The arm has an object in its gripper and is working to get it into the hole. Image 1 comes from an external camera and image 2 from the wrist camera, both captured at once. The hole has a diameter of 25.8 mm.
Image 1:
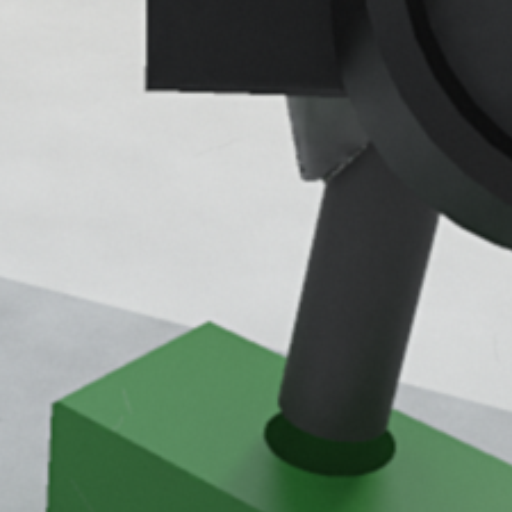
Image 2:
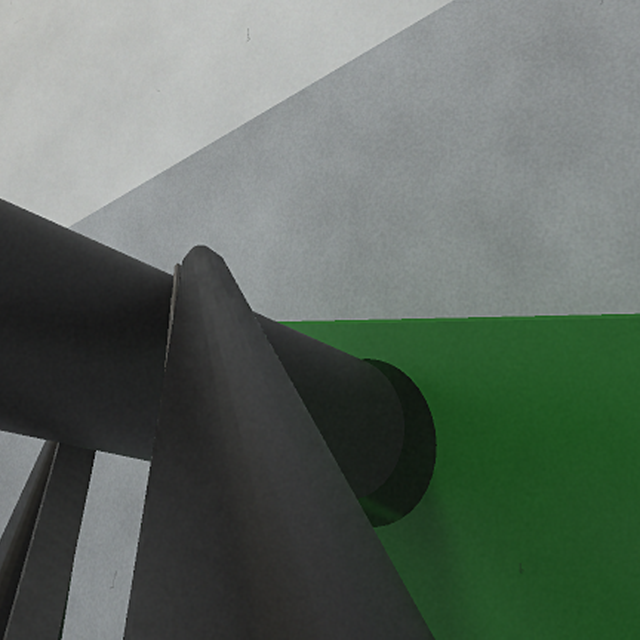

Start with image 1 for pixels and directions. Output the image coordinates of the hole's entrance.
[329, 439]

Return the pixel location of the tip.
[332, 410]

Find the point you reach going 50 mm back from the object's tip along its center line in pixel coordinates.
[387, 178]

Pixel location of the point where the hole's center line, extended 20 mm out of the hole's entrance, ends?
[340, 350]

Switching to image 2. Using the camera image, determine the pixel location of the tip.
[342, 426]

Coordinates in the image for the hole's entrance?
[365, 439]

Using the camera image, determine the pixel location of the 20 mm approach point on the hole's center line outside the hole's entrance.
[295, 428]

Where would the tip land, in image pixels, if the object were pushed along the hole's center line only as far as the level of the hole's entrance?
[360, 429]

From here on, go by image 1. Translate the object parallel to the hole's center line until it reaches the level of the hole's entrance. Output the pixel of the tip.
[329, 434]

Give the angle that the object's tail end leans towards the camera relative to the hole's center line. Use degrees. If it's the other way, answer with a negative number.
-1

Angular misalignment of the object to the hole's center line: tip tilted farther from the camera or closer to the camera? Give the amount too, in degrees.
Closer, 1 degree

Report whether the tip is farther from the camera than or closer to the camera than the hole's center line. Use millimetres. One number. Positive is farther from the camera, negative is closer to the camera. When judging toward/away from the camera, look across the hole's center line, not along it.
1.8

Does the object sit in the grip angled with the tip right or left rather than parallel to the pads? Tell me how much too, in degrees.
Left, 5 degrees

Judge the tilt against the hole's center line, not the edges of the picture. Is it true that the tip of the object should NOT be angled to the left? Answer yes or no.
yes

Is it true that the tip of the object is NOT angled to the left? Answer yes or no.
no

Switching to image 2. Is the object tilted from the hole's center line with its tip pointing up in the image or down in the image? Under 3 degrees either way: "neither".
Down

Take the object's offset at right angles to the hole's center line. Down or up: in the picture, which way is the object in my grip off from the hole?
up

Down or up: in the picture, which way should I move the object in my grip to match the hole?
down
